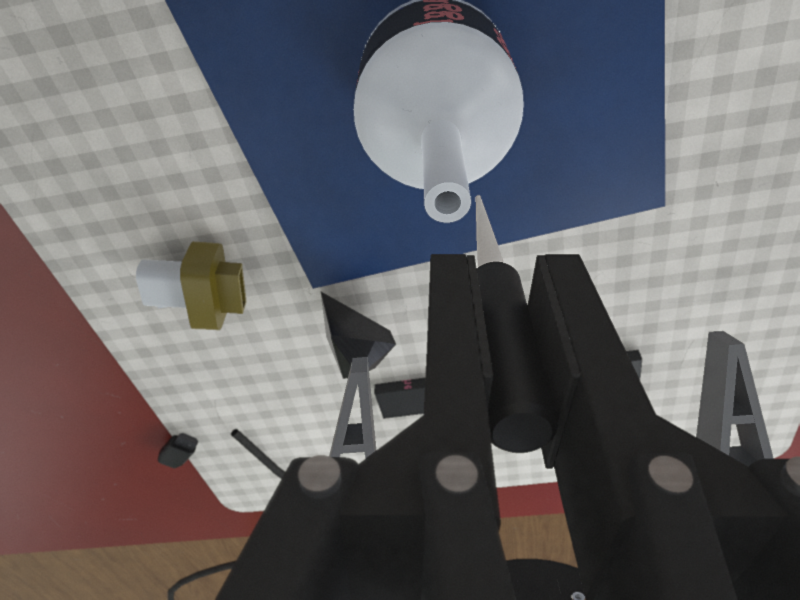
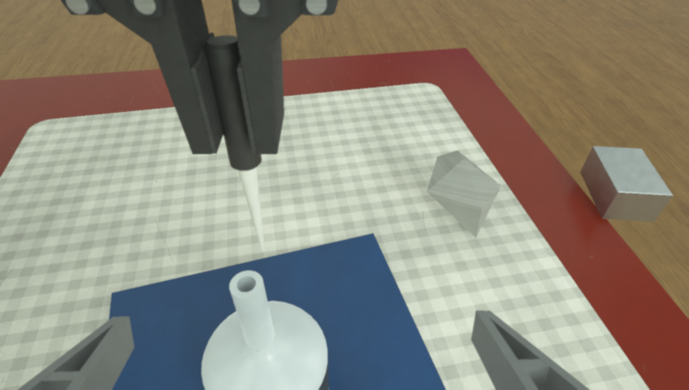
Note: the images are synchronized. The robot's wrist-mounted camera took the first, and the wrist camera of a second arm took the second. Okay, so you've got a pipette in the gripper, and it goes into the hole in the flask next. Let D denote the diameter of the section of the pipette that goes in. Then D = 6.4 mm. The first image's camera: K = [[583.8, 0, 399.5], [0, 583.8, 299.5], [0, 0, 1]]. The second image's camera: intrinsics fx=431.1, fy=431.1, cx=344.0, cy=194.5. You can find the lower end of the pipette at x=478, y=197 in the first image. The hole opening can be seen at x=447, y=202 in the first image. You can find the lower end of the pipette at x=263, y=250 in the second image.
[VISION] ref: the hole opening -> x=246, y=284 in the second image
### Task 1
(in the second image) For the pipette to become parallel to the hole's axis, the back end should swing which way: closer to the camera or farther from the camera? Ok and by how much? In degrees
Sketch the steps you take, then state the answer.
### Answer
Tip at x=263, y=250
50 mm back along its center line: x=241, y=137
If it were straight, that would be at x=242, y=146
The difference has a component of 10.5 px farther from the camera
At about 1.9 px/mm, that's 10.5 / 1.9 = 5.5 mm
Its back end leans asin(5.5 / 50) = 6° that way, so its tip points closer to the camera
Final answer: 6 degrees closer

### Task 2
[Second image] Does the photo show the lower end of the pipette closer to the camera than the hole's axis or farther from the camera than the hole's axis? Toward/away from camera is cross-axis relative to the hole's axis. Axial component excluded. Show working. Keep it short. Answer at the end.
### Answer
The second image: tip at x=263, y=250, hole at x=246, y=284
The first image: tip at x=478, y=197, hole at x=447, y=202
Let g be the gap along the axis, d the offset away from the second image's camera, and s the offset to the right in the second image
s ≈ 9.0 mm
In the second image it looks 10.5 mm out along the axis: 0.6 g + 0.8 d - 0.03 s = 10.5
In the first image it looks -0.4 mm out along the axis: 0.52 g - 0.84 d - 0.15 s = -0.4
Solving: g = 10.7 mm, d = 5.5 mm
Final answer: Farther
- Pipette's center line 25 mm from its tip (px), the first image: x=487, y=245
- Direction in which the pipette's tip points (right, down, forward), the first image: [0.03, -0.57, 0.82]
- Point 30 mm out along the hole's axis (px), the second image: x=232, y=233
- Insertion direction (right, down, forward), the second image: [0.00, 0.72, 0.69]
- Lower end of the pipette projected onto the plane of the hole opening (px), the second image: x=266, y=267
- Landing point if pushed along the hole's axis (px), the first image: x=474, y=177

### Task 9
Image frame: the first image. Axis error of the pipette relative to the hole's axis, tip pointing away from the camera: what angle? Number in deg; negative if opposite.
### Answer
6

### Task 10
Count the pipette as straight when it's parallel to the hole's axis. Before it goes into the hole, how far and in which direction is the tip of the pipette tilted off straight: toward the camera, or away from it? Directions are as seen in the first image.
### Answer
6° away from the camera
